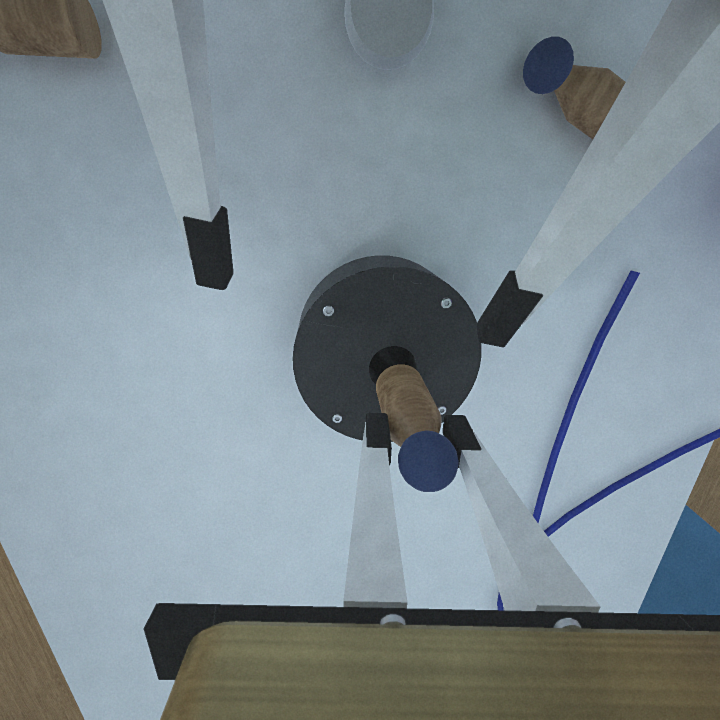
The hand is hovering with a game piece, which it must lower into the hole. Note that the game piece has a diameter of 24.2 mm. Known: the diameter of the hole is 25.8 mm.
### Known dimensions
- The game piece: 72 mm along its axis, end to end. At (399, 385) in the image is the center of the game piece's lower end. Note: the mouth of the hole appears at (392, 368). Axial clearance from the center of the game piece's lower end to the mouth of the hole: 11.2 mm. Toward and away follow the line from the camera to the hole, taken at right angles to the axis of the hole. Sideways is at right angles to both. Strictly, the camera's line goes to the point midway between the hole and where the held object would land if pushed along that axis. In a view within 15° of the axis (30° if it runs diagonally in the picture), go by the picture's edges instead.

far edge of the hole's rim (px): (400, 388)
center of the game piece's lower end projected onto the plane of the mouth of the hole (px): (395, 376)
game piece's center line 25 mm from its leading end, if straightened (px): (408, 410)
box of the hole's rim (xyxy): [368, 346, 416, 390]
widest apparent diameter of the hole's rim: 48 px
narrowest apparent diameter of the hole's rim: 43 px
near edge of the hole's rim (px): (384, 347)
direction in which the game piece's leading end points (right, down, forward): [-0.07, -0.39, 0.92]
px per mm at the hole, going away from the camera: 1.7
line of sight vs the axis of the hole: 26°
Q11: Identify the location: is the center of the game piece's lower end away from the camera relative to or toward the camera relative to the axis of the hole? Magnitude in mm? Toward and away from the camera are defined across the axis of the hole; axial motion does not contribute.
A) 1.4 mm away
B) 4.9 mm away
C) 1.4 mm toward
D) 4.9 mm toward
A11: B
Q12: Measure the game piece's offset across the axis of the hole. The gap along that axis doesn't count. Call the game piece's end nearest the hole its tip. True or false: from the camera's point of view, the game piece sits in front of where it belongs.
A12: False
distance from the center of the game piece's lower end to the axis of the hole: 4.9 mm
